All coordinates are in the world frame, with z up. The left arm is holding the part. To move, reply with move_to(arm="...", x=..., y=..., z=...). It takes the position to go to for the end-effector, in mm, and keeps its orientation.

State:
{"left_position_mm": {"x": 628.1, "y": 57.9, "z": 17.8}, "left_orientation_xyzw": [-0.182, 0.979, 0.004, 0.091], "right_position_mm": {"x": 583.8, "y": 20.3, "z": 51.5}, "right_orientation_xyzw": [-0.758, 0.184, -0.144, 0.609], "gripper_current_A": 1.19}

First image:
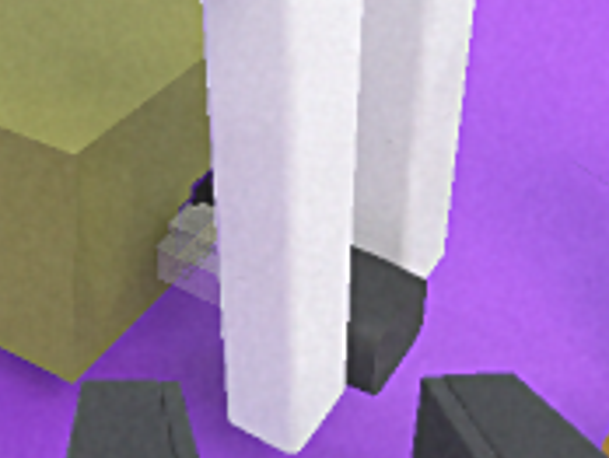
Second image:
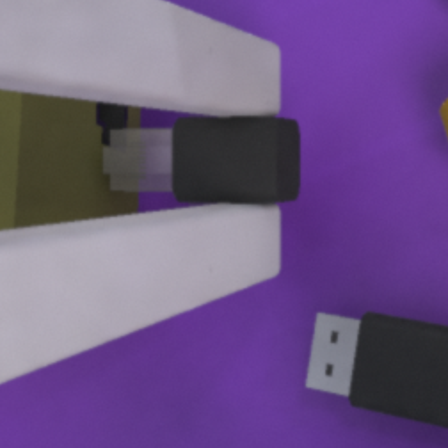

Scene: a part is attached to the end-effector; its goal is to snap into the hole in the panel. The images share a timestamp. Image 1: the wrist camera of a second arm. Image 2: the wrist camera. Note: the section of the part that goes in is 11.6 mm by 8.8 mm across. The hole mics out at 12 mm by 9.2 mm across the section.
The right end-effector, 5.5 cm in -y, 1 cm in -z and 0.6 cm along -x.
move_to(arm="right", x=577.8, y=-34.7, z=41.5)
